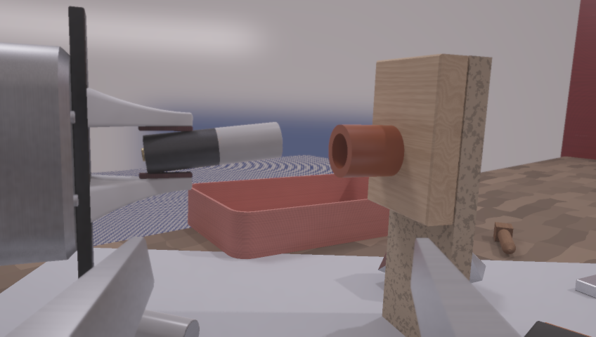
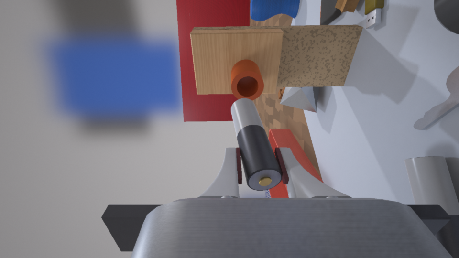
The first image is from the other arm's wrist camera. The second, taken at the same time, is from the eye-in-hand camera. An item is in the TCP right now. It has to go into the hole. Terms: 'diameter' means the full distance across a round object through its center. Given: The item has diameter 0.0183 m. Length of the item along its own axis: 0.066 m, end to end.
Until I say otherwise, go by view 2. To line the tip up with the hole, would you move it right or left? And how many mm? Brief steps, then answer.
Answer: Tip at (243, 108), hole at (247, 86)
Gap along the axis ≈ 33.8 mm
Pushed straight in, it lands at (240, 89)
Its miss has a component of 6.9 px left
Scale that way ≈ 1.15 px/mm
Offset = 6.9 / 1.15 = 6.0 mm
Final answer: Right, 6.0 mm
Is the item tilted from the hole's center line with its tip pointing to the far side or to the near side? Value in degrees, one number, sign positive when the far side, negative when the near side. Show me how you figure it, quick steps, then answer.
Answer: If it were straight, the item would be seen about 30° from end-on
It's seen about 35° from end-on
Its back end leans 35 - 30 = 5° to the far side, so its tip points to the near side
Final answer: -5
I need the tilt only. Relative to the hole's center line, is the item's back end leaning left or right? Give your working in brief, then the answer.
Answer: Tip at (243, 108)
50 mm back along its center line: (258, 158)
If it were straight, that would be at (247, 154)
The difference has a component of 9.6 px right
At about 1.83 px/mm, that's 9.6 / 1.83 = 5.2 mm
Its back end leans asin(5.2 / 50) = 6° that way, so its tip points left
Final answer: Right
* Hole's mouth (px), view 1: (339, 151)
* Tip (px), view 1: (278, 139)
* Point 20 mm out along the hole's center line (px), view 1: (304, 151)
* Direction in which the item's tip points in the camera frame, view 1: [0.95, -0.12, 0.28]
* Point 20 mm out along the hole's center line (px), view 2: (249, 97)
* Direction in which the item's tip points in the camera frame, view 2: [-0.12, -0.63, 0.77]
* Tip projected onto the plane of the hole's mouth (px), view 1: (338, 140)
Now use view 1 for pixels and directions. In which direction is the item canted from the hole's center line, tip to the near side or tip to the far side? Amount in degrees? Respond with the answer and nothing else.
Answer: Near side, 4 deg
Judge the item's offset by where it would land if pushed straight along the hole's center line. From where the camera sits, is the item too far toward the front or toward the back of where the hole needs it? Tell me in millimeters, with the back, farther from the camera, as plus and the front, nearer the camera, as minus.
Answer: +1.4 mm
